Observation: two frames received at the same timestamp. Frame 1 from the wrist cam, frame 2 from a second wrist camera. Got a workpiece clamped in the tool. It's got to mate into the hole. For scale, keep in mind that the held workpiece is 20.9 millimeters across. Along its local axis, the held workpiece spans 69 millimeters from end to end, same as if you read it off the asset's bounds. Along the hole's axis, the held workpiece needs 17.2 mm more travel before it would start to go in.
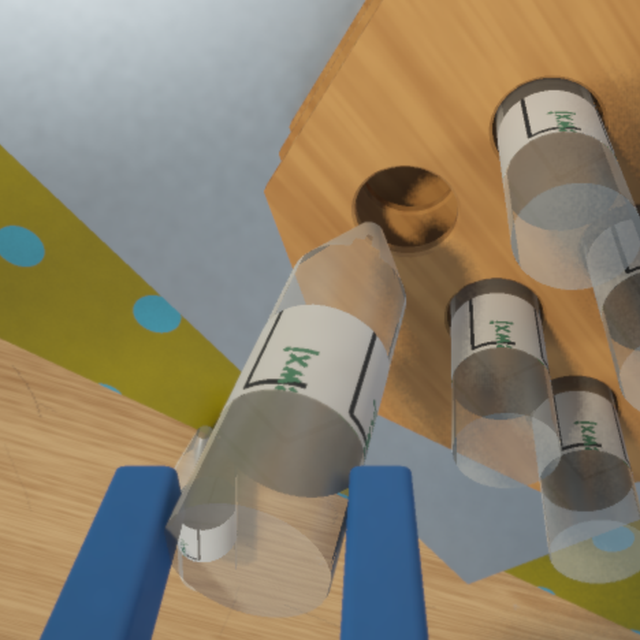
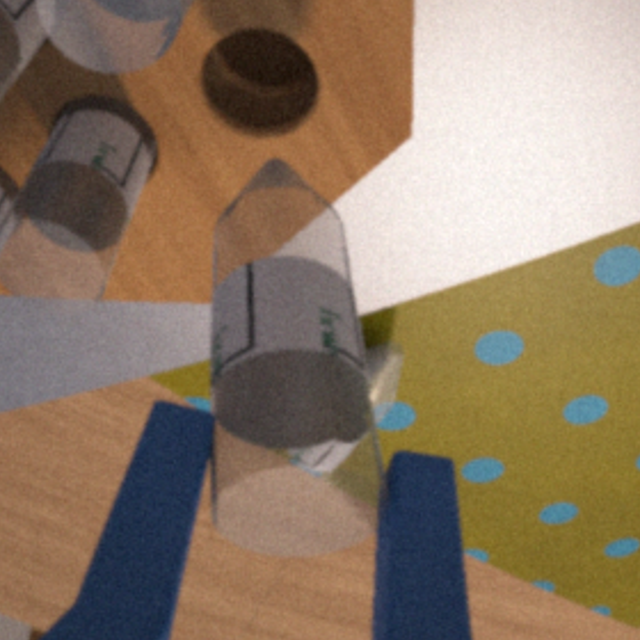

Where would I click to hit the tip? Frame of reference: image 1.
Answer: (370, 233)
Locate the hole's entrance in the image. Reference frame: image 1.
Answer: (406, 212)
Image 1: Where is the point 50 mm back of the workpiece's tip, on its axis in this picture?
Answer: (294, 435)
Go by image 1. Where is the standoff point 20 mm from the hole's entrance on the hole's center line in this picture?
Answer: (401, 269)
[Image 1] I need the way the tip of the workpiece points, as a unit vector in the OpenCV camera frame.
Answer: [0.19, -0.46, 0.87]
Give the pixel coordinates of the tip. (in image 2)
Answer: (275, 170)
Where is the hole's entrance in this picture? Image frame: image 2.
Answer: (258, 85)
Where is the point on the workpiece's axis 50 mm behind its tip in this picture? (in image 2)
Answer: (290, 392)
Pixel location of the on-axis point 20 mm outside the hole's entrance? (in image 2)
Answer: (243, 142)
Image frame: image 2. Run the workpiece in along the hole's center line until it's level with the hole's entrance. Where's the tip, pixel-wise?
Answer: (284, 119)
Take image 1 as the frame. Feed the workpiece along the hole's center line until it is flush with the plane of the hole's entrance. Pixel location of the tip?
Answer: (377, 187)
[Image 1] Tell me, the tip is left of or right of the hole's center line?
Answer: Left
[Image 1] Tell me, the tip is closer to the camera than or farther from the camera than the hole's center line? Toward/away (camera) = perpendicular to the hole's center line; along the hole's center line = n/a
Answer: Closer
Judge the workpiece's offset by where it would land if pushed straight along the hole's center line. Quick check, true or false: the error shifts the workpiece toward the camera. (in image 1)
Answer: True
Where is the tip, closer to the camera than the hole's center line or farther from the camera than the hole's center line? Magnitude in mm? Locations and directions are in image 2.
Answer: Farther, 6.2 mm
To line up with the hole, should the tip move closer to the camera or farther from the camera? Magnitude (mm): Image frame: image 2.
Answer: Closer, 6.2 mm
